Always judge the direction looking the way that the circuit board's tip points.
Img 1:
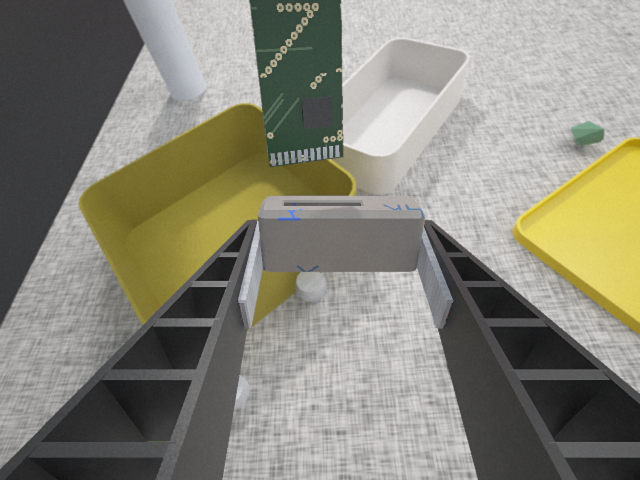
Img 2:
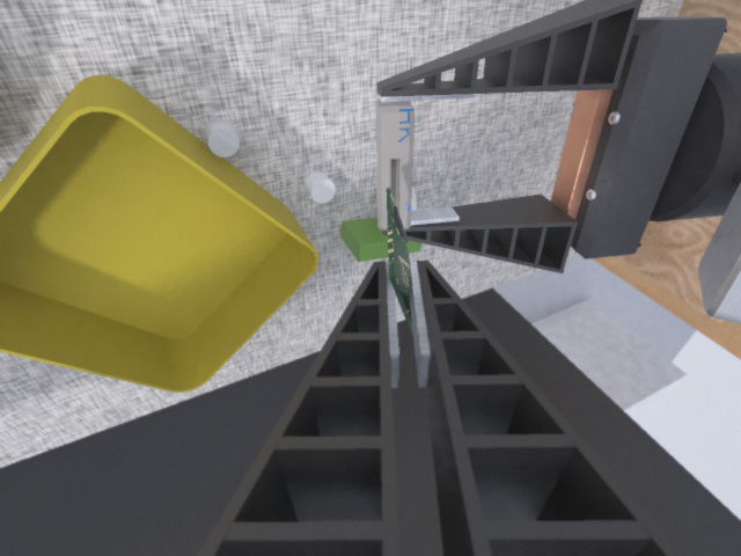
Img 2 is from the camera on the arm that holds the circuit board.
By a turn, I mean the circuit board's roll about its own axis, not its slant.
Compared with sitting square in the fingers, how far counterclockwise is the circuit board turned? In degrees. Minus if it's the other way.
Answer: 18
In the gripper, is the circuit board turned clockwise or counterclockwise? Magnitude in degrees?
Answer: 18° counterclockwise
